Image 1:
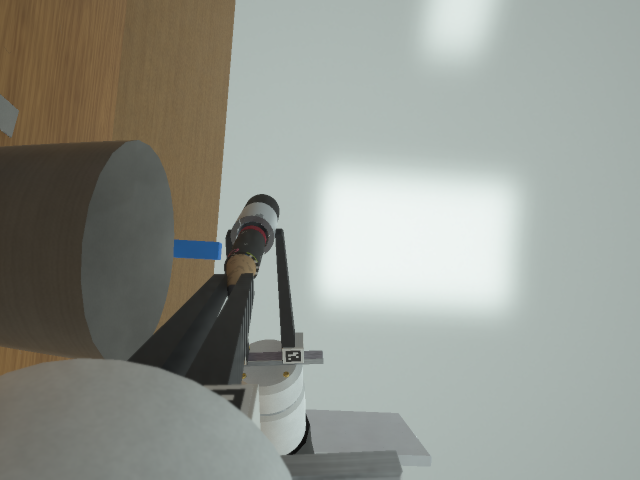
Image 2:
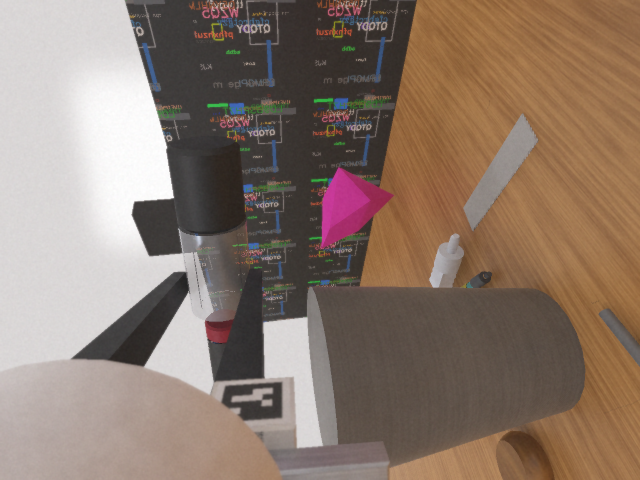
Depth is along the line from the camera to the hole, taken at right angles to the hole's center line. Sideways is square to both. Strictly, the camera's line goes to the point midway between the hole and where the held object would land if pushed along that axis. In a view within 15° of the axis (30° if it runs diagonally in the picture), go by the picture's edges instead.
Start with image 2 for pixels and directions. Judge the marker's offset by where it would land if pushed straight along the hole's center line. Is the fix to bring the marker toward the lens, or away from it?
Toward the lens, 2 mm.

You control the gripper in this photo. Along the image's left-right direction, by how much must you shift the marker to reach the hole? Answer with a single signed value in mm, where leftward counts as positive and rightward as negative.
-1 mm

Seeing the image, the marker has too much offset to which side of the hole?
The left

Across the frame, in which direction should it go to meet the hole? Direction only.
right
